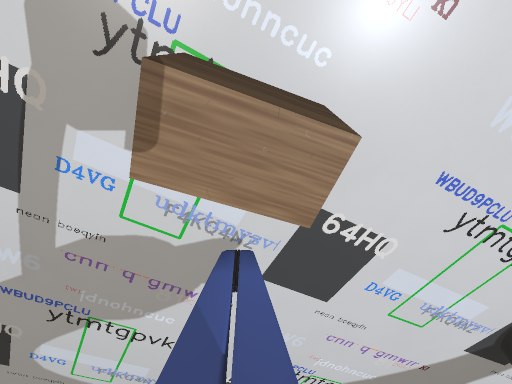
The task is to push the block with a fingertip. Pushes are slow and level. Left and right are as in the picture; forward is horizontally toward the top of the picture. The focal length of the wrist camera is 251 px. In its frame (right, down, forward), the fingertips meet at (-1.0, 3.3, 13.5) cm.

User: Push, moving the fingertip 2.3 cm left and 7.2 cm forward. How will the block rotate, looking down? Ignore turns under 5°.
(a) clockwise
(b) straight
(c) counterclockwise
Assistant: a
